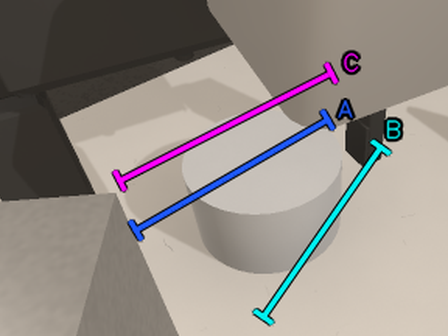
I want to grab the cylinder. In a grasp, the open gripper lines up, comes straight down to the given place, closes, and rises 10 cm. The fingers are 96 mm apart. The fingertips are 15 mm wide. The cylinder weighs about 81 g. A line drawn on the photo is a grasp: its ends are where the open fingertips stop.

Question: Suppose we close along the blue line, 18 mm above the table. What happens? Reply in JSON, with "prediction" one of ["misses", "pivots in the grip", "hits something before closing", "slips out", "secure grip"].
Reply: {"prediction": "secure grip"}
